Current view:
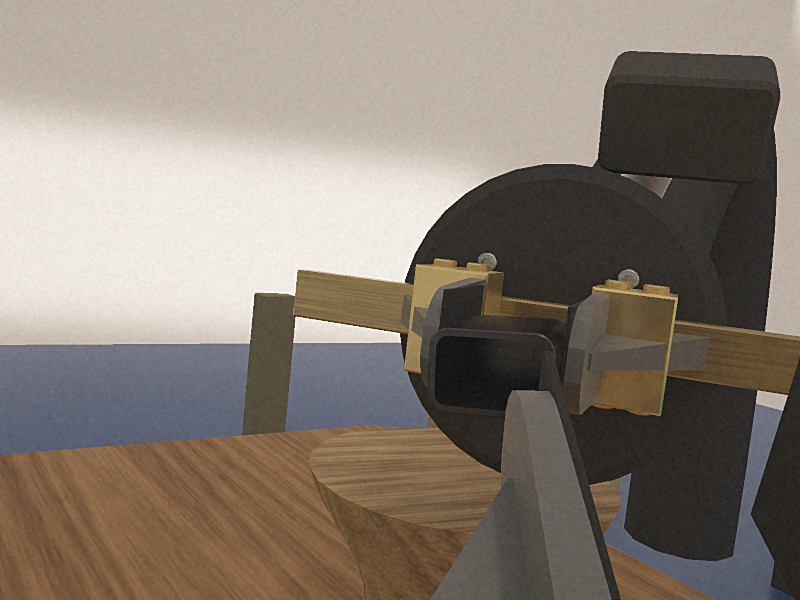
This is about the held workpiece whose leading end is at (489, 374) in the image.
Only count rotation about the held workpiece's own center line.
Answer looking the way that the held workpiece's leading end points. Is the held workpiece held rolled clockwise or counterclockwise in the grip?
clockwise
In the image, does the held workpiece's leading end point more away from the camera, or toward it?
toward
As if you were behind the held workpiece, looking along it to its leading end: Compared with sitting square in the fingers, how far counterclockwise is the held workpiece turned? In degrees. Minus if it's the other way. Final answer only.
-5
